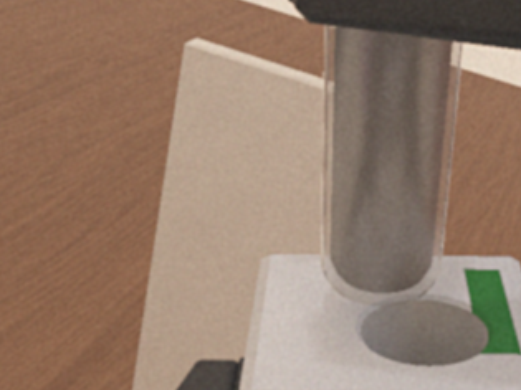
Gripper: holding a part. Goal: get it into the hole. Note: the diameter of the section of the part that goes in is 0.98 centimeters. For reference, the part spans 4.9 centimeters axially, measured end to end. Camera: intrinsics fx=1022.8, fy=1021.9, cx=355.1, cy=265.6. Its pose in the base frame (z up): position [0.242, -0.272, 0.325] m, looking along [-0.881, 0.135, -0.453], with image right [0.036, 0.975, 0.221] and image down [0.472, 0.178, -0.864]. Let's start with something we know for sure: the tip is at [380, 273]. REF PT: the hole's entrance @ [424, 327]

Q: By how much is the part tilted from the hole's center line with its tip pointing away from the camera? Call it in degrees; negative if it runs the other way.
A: 7
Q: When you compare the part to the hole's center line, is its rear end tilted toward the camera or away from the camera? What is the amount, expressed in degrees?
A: toward, 7°
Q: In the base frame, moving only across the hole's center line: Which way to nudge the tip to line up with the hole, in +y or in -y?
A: +y
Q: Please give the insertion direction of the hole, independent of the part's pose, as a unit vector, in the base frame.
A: [-0.01, 0.21, -0.98]
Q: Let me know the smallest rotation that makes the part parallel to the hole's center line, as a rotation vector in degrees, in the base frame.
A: [1, -7, -1]
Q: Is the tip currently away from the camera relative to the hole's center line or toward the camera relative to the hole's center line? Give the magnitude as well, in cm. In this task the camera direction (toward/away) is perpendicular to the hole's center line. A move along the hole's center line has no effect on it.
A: away, 0.2 cm
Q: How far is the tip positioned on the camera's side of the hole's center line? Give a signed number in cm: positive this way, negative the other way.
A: -0.2
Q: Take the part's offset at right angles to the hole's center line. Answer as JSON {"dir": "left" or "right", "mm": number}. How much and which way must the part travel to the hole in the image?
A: {"dir": "right", "mm": 4}
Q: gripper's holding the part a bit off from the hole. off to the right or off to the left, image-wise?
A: to the left
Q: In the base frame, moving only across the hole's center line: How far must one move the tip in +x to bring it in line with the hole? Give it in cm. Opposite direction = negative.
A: 0.3
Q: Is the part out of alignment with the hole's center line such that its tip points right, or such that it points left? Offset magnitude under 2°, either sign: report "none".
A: none
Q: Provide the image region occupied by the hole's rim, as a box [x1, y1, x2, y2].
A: [360, 295, 488, 363]
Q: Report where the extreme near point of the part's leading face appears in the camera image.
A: [377, 306]
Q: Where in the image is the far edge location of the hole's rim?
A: [424, 295]
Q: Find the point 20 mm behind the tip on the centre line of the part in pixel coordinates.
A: [393, 44]
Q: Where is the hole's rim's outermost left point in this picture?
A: [360, 324]
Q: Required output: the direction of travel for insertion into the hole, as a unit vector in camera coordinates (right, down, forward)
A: [-0.01, 0.88, 0.48]
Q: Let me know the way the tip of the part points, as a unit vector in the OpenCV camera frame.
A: [-0.03, 0.81, 0.58]
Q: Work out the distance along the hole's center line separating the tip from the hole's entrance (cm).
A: 0.4 cm
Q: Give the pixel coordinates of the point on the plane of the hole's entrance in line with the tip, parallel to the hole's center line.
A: [379, 310]
